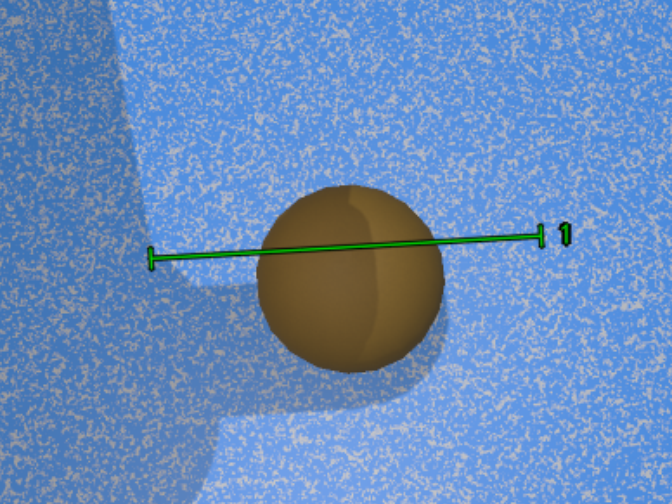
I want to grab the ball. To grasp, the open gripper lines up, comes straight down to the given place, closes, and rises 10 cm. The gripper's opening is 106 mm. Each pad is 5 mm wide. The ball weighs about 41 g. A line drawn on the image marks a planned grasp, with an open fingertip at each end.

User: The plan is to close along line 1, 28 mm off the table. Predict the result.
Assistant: It's held firmly, and lifts cleanly.
